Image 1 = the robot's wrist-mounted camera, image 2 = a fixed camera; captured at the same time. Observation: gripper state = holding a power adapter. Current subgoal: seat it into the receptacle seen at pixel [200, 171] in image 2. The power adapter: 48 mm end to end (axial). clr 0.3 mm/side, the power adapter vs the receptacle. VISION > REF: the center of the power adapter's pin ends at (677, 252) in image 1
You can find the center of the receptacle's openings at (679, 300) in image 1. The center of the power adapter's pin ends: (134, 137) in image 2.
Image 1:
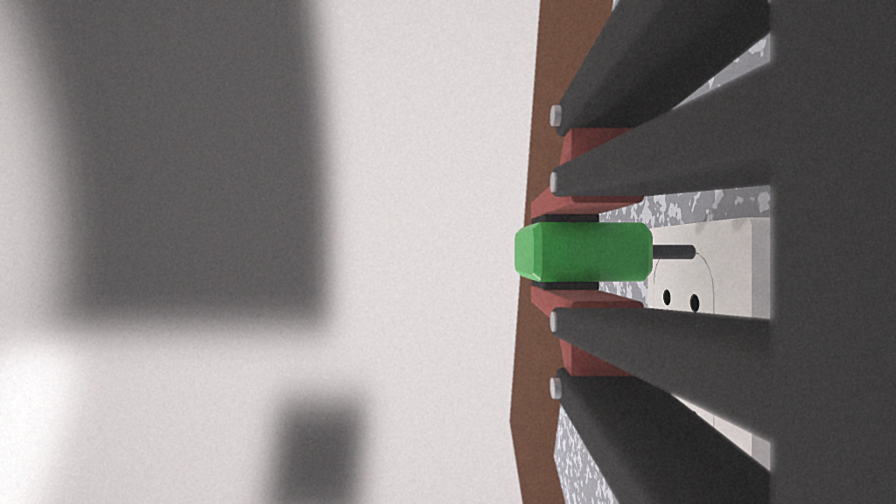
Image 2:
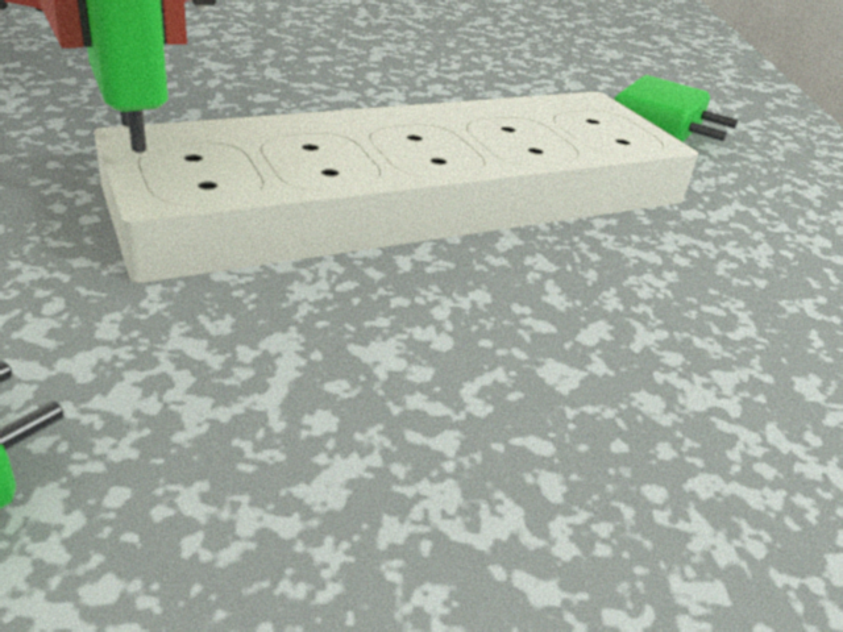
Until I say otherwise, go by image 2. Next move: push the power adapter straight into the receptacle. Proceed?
No. Move the power adapter 18.0 mm to the right and 9.7 mm toward the viewer. Then slide it straight in.
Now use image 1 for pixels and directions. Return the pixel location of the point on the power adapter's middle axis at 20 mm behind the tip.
(613, 252)
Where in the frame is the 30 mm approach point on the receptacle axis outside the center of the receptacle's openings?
(591, 300)
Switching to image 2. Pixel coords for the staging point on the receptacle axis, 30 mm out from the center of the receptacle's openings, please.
(193, 72)
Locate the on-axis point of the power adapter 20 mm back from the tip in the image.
(126, 71)
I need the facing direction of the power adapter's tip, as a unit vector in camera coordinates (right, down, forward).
[-0.10, 0.81, 0.58]
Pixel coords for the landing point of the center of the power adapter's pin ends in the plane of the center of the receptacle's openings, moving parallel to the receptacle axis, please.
(136, 159)
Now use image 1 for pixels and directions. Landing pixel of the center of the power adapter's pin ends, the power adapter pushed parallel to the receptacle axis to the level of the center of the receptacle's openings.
(699, 252)
